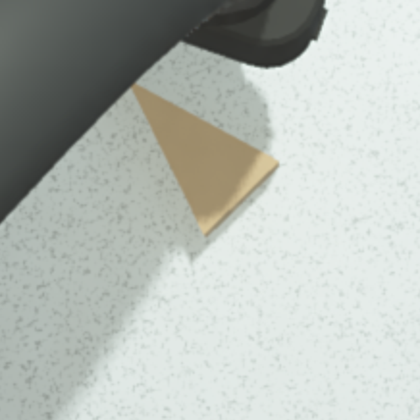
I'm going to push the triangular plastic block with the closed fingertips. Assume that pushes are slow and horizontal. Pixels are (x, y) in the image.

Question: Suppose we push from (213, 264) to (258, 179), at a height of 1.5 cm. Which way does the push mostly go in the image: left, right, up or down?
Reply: up

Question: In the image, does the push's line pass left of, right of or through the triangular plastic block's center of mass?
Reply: Right of it

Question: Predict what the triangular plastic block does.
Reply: It slides, and turns counterclockwise by about 10° (seen from above).
